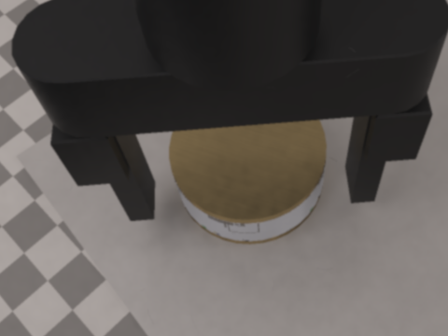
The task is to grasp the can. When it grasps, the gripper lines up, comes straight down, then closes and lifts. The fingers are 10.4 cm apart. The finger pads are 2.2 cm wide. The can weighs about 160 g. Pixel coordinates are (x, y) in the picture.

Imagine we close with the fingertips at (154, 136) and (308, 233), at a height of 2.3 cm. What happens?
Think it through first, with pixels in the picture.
Way in: clear.
The fingers overlap it by 1.2 cm from their tips.
Width at the pads: 8.2 cm
Once gripped, the pads press on it about 10° from head-on.
Weight: about 160 g
Center of mass: (249, 161), 1.9 cm horizontally from the middle of where it's gripped
The pads can hold that.
Answer: It's held firmly, and lifts cleanly.
